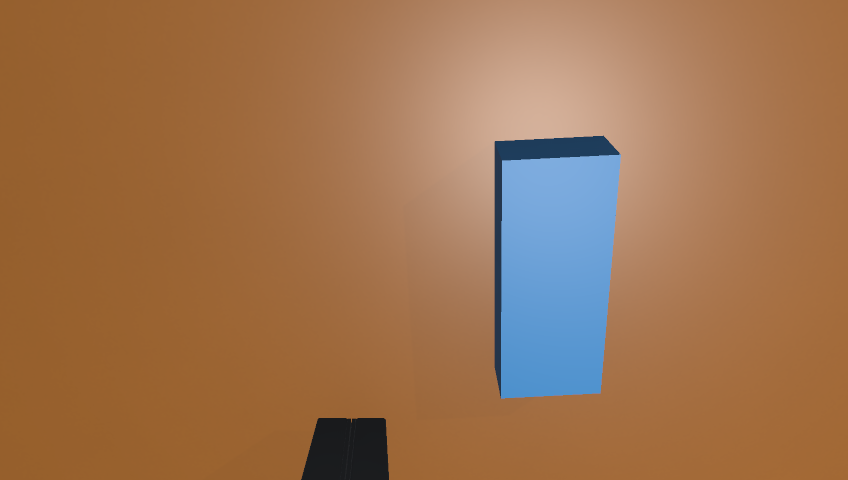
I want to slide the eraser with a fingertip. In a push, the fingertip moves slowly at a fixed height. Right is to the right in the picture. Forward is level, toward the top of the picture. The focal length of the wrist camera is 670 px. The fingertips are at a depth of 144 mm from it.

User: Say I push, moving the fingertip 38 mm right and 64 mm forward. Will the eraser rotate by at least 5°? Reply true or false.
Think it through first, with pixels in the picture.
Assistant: The push goes from (352, 443) to (553, 155).
In the picture, it goes mostly up.
The center of mass is at (549, 273).
The push's line passes left of the center of mass.
Pushing up, left of the center of mass, turns it clockwise.
Answer: true

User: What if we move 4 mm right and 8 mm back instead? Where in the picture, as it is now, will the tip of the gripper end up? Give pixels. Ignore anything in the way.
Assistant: (372, 470)

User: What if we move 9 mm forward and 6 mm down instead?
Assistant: (352, 391)
